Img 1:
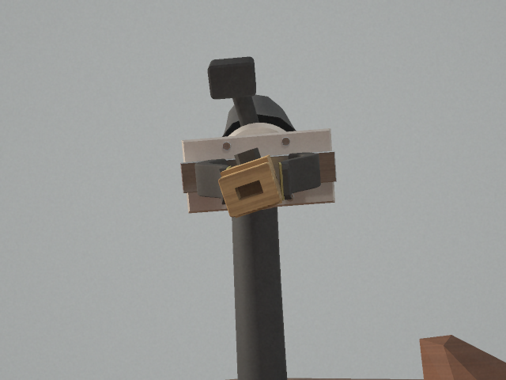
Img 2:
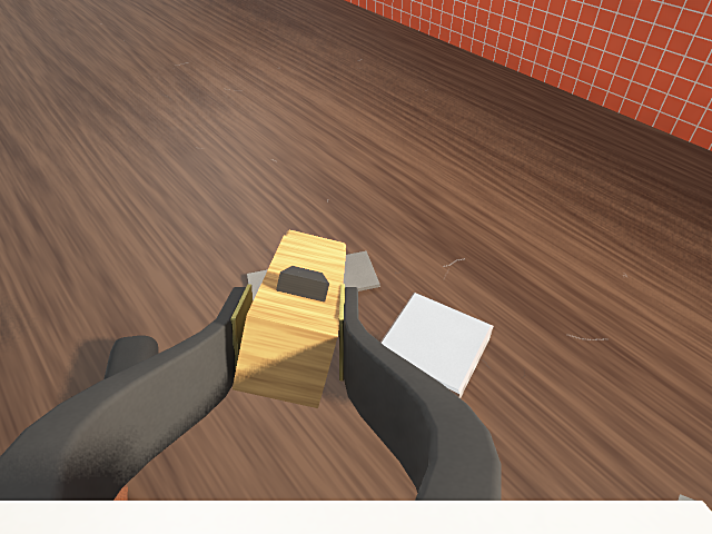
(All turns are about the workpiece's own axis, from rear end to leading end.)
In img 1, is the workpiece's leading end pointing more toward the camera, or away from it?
Toward
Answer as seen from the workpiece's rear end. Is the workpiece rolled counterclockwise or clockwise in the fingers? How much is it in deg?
Clockwise, 14°
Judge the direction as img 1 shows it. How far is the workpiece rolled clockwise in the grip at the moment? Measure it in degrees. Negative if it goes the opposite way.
-14
